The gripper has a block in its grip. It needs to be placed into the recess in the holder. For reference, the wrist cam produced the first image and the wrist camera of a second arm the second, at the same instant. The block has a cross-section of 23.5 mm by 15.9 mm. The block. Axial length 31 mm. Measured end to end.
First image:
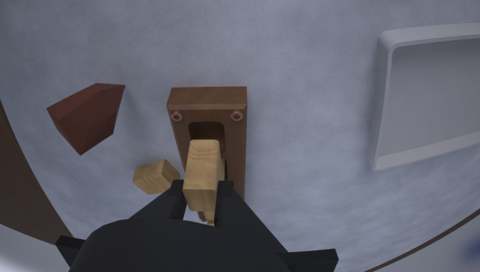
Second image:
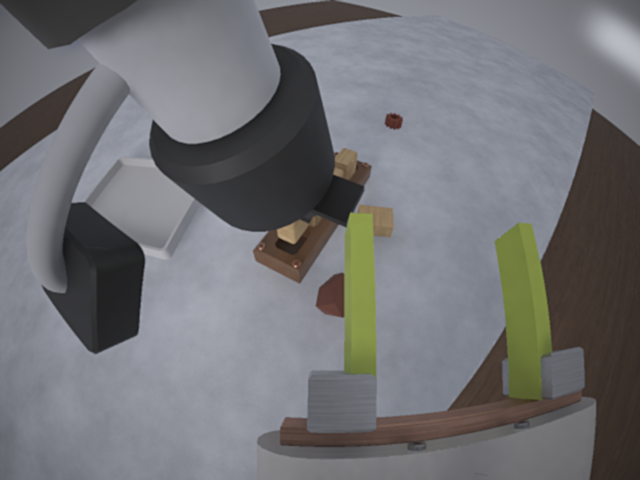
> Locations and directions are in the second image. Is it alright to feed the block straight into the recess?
Yes. It's lined up and straight, so guide it straight in.
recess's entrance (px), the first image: (207, 138)
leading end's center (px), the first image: (206, 153)
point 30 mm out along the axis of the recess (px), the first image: (203, 182)
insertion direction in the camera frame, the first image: [0.00, -0.74, 0.67]
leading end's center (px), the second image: (293, 229)
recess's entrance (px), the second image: (293, 238)
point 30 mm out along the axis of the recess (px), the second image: (290, 213)
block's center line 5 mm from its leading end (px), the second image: (293, 225)
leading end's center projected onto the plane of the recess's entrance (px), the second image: (294, 237)
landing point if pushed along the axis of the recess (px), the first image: (207, 140)
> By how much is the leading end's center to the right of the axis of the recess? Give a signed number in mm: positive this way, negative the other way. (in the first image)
0.2
